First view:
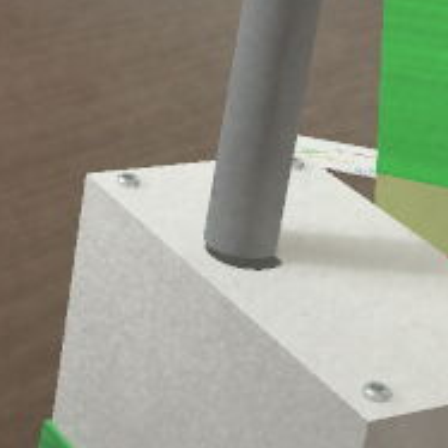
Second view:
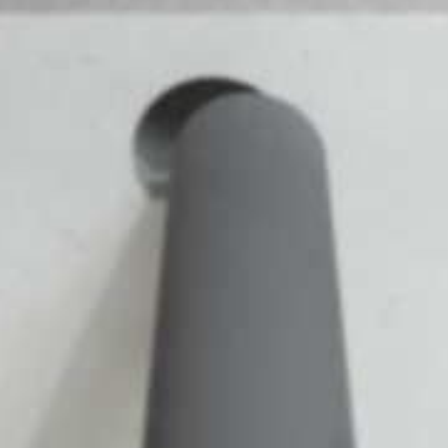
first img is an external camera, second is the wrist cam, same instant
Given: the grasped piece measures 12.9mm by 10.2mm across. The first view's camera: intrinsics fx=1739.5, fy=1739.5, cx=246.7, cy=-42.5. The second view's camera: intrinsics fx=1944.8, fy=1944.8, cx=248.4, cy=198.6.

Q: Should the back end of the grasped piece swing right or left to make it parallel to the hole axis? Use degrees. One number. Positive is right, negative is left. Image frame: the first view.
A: -1
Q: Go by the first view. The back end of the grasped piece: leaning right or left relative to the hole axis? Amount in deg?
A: 1 degree right
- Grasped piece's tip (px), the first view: (241, 241)
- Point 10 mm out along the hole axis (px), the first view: (254, 196)
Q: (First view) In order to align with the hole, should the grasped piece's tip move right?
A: Yes
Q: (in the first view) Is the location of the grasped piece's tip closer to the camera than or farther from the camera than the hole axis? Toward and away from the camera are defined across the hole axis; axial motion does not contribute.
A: Farther
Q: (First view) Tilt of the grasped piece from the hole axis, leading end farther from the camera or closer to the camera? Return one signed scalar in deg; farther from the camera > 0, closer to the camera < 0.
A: -1
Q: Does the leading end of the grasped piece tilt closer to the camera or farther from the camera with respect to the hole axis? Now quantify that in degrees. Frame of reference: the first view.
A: 1 degree closer
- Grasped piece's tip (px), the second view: (248, 166)
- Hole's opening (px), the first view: (245, 251)
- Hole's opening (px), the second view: (212, 155)
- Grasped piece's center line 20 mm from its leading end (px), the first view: (260, 131)
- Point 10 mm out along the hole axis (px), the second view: (209, 199)
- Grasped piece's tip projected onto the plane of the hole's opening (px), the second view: (248, 165)
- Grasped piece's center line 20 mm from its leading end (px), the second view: (248, 267)
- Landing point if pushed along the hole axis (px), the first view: (240, 242)
